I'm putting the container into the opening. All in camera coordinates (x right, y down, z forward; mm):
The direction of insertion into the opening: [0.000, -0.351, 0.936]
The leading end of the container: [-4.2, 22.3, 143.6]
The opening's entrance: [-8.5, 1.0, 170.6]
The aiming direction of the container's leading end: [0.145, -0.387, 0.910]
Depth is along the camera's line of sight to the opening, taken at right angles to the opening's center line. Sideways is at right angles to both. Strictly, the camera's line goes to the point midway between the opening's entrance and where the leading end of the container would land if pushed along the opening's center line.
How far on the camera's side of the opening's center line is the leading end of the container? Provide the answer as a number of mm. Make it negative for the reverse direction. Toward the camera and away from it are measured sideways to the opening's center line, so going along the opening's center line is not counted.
-10.0
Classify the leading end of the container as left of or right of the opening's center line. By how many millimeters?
right, 5.3 mm
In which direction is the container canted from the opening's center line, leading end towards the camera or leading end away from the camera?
towards
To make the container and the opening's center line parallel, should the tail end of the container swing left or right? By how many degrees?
right, 8 deg
